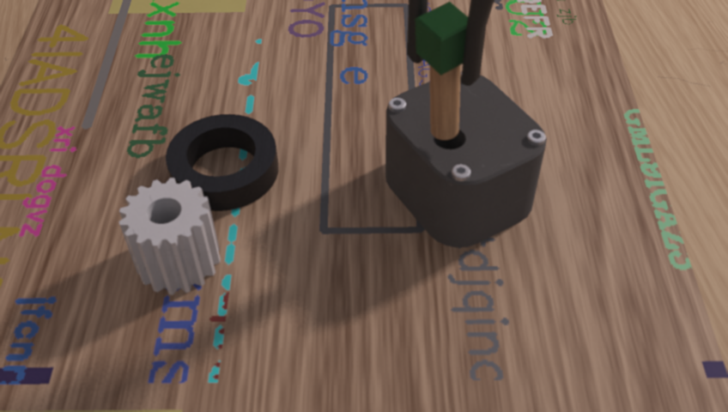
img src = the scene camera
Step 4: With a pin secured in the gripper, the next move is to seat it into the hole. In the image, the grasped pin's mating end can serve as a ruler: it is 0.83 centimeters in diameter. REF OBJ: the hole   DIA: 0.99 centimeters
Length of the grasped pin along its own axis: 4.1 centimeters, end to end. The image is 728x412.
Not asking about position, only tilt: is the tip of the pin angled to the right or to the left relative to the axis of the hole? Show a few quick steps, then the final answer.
Tip at [444, 129]
30 mm back along its center line: [445, 52]
If it were straight, that would be at [451, 46]
The difference has a component of 5.9 px to the left
At about 3.8 px/mm, that's 5.9 / 3.8 = 1.6 mm
Its back end leans asin(1.6 / 30) = 3° that way, so its tip points to the right
So: Right

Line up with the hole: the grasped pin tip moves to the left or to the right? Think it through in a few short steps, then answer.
Tip at [444, 129], hole at [449, 137]
Gap along the axis ≈ 5.8 mm
Pushed straight in, it lands at [443, 143]
Its miss has a component of 5.5 px to the left
Scale that way ≈ 3.36 px/mm
Offset = 5.5 / 3.36 = 1.6 mm
So: Right

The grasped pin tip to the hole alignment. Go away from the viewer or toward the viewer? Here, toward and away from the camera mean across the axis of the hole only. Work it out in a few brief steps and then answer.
Tip at [444, 129], hole at [449, 137]
Gap along the axis ≈ 5.8 mm
Pushed straight in, it lands at [443, 143]
Its miss has a component of 6.0 px toward the viewer
Scale that way ≈ 2.33 px/mm
Offset = 6.0 / 2.33 = 2.6 mm
So: Away

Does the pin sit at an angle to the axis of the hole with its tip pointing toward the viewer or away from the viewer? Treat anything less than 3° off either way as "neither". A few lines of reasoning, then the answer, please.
Tip at [444, 129]
30 mm back along its center line: [445, 52]
If it were straight, that would be at [451, 46]
The difference has a component of 6.1 px toward the viewer
At about 2.36 px/mm, that's 6.1 / 2.36 = 2.6 mm
Its back end leans asin(2.6 / 30) = 5° that way, so its tip points away from the viewer
So: Away

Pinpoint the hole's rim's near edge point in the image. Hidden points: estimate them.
[448, 149]

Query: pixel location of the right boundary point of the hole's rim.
[465, 139]

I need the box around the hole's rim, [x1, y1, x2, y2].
[432, 126, 465, 149]

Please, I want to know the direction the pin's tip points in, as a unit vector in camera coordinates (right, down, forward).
[0.07, 0.60, 0.80]
